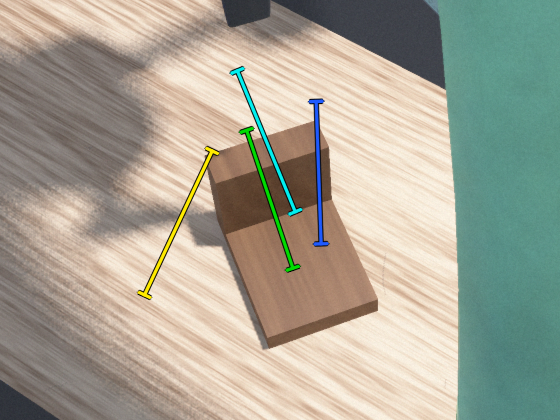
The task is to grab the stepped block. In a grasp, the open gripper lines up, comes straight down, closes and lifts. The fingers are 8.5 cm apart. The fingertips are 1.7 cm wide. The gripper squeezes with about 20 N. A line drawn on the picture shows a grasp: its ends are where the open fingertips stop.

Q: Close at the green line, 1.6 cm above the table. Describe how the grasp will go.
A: It's held firmly, and lifts cleanly.
